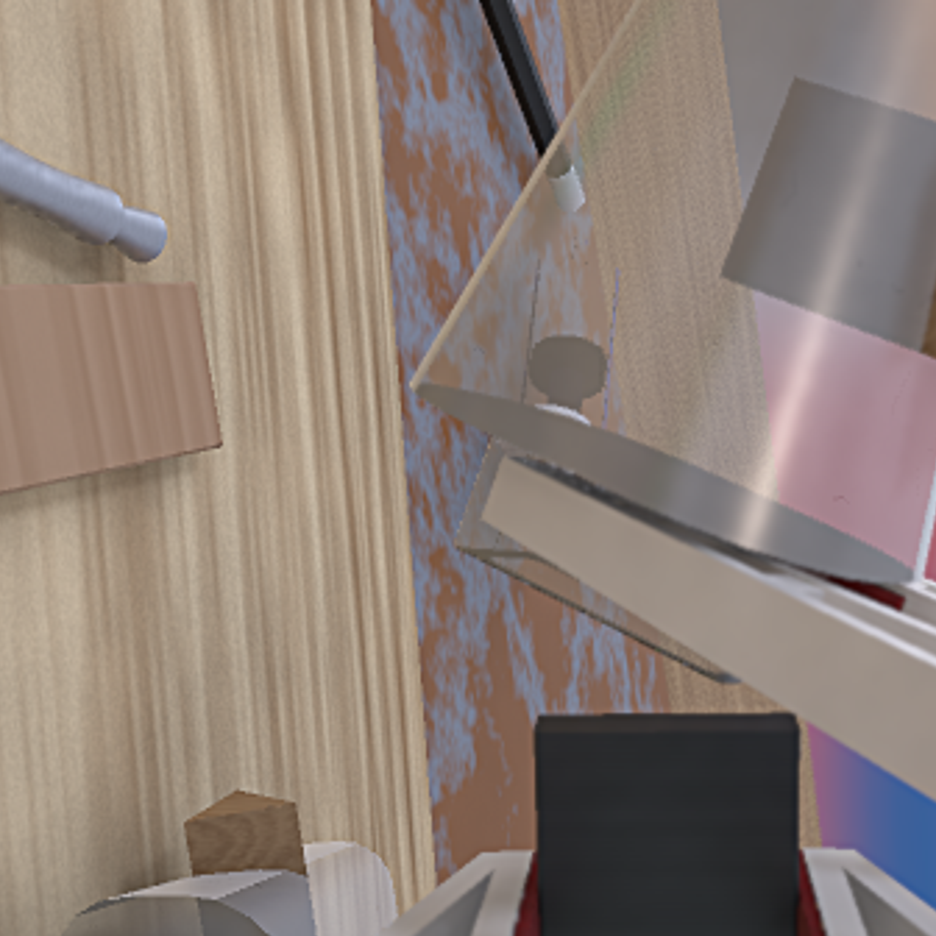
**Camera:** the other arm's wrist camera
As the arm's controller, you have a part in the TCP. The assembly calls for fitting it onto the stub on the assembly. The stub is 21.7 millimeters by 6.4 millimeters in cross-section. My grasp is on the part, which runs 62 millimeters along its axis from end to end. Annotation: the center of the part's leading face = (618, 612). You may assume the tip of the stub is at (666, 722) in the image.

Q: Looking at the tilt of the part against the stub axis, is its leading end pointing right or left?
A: left

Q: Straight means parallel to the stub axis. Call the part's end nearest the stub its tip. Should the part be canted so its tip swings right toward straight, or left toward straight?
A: Right

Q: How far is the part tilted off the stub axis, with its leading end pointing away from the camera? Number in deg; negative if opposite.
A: 2

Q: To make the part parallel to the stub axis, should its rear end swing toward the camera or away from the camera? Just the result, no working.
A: away

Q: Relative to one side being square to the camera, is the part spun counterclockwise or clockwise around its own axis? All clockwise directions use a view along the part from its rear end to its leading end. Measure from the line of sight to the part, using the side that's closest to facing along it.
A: clockwise

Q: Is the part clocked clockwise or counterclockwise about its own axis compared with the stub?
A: clockwise

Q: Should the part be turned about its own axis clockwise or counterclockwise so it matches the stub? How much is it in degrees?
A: counterclockwise, 30 degrees

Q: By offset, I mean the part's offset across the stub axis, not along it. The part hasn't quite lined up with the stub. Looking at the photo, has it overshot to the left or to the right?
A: It has overshot to the left.

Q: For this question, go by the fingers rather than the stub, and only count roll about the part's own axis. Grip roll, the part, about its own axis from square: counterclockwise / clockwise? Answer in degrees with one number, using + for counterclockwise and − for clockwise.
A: -4

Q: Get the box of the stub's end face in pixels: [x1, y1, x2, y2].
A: [532, 712, 801, 732]

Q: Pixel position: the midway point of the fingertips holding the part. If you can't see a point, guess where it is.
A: (569, 494)

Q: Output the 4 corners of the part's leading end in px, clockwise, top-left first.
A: (448, 545), (530, 550), (789, 680), (723, 686)

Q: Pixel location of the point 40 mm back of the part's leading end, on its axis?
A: (798, 141)

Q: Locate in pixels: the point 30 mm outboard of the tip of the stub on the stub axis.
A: (663, 353)

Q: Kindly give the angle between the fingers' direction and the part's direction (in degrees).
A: 90 degrees

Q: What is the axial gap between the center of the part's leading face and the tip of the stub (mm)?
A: 8.8 mm

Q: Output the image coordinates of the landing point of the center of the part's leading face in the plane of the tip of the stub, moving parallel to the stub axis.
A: (620, 714)

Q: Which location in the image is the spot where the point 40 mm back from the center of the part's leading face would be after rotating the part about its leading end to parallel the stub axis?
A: (611, 108)
